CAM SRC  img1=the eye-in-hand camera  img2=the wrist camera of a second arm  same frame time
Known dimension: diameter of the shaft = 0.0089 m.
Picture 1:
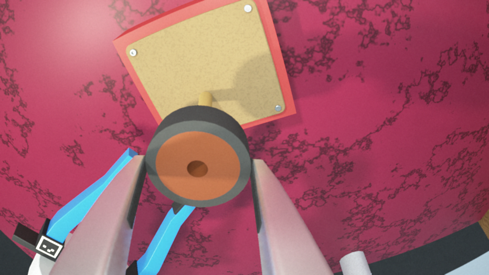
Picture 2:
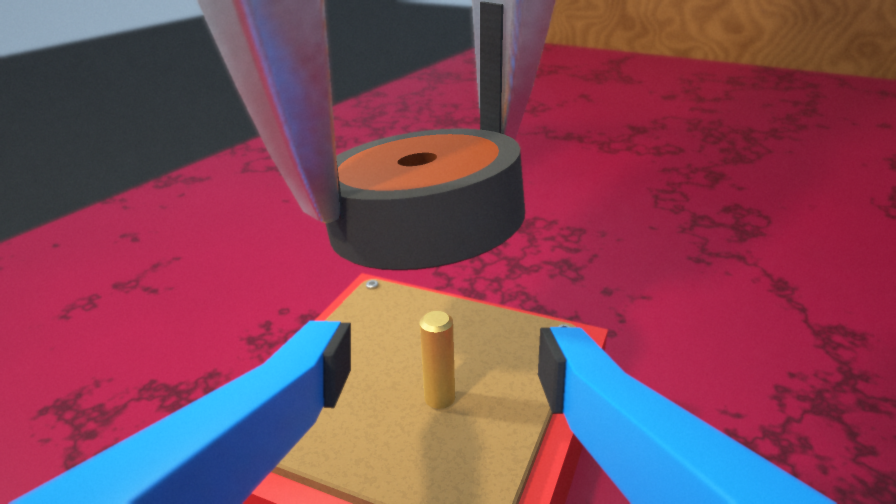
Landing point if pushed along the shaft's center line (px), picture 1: (203, 118)
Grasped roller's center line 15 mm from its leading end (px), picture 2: (418, 165)
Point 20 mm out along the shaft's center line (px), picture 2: (433, 253)
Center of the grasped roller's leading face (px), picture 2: (427, 224)
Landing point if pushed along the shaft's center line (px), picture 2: (432, 316)
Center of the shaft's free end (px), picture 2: (436, 318)
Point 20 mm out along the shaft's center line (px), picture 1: (201, 141)
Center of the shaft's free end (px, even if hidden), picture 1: (203, 120)

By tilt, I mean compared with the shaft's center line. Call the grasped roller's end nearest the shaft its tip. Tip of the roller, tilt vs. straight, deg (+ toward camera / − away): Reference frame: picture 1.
-7°

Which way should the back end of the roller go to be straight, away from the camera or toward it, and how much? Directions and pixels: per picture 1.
Away from the camera, 7 degrees.
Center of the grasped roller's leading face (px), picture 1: (200, 149)

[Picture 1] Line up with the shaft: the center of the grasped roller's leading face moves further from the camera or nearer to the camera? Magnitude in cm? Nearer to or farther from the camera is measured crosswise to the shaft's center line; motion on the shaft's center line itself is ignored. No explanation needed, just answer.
Further, 0.15 cm

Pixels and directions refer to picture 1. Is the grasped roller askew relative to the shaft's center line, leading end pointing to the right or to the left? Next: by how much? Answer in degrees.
Right, 2°

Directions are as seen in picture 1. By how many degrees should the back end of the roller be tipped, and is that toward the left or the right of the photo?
2°, toward the right.
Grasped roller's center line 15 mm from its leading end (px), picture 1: (197, 167)

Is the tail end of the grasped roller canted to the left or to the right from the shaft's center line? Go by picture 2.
Left

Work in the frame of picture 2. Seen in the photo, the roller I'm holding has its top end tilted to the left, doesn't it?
Yes
